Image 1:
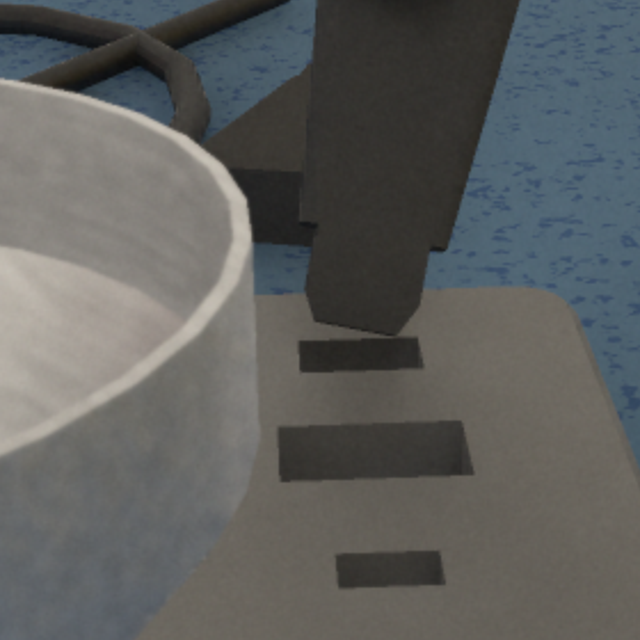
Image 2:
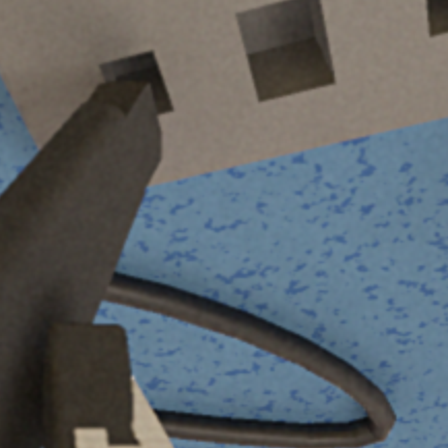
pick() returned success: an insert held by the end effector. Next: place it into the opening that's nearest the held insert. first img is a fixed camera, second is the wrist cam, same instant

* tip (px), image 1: (355, 328)
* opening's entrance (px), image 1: (360, 354)
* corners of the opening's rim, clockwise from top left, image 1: (297, 341), (417, 336), (424, 368), (300, 373)
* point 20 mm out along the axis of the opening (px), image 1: (357, 198)
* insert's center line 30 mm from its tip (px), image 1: (400, 84)
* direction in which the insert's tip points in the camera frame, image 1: [-0.19, 0.98, -0.09]
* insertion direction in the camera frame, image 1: [0.03, 0.93, 0.37]
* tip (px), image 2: (139, 106)
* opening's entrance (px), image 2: (137, 88)
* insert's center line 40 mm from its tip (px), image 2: (22, 301)
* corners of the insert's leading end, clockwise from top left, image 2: (117, 80), (149, 82), (162, 132), (130, 128)
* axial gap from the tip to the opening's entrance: 3.4 mm
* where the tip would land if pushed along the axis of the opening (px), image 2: (136, 90)
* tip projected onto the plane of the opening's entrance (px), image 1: (355, 354)
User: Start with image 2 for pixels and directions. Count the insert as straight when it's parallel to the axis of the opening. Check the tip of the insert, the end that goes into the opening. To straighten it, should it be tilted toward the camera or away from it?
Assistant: Toward the camera
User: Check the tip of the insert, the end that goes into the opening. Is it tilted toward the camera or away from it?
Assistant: Away from it
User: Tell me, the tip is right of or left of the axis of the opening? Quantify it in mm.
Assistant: left, 0.2 mm
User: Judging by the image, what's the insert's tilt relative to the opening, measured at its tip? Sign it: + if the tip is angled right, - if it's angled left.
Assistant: 27.9°
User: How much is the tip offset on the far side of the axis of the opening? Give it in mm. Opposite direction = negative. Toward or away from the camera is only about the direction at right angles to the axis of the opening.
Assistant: 0.5
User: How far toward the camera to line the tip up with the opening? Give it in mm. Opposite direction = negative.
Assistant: 0.5
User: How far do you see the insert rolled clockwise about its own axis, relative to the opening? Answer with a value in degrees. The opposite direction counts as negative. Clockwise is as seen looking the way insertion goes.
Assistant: 0.8
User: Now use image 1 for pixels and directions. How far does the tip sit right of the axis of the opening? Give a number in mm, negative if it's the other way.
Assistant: -0.5
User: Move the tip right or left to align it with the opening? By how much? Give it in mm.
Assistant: right, 0.5 mm
